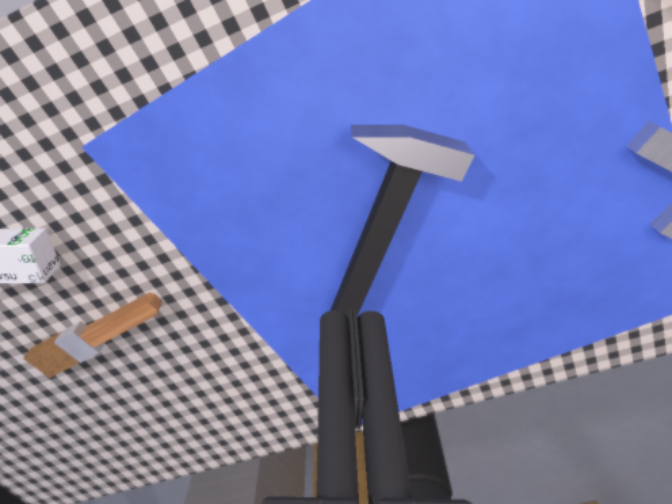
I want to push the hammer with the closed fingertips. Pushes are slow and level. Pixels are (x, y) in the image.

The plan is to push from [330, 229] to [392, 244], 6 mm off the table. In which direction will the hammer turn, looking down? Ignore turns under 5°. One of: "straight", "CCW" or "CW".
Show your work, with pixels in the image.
In the image, it goes mostly right.
The center of mass is at [412, 163].
The push's line passes below the center of mass.
Pushing right, below the center of mass, turns it counterclockwise.
Answer: CCW
